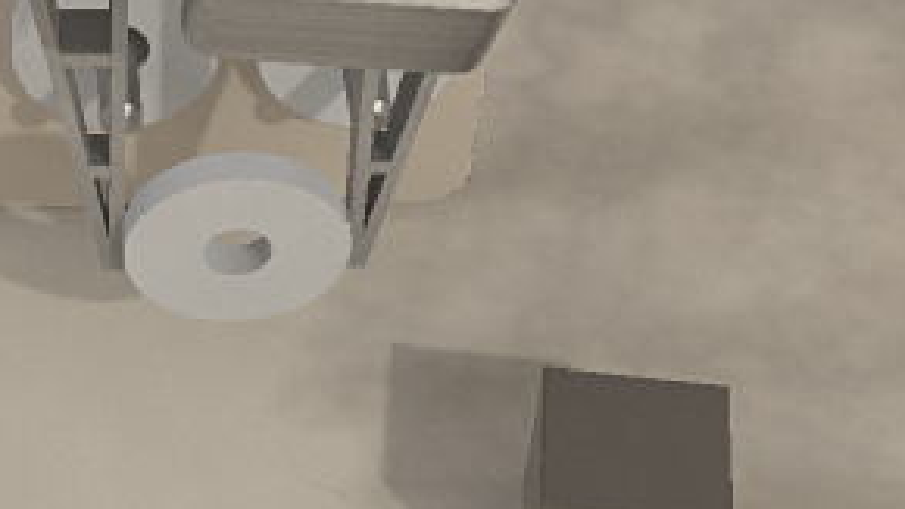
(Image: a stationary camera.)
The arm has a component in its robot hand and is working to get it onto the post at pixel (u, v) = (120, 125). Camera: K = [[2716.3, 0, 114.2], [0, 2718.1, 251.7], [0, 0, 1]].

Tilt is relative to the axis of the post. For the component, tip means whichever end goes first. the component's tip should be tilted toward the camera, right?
no

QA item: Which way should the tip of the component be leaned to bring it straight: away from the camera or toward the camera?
The tip should be leaned 7° away from the camera.

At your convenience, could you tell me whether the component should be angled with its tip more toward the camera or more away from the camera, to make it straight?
Away

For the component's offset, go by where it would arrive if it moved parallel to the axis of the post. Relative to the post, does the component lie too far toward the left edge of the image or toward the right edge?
It lies too far toward the right edge.
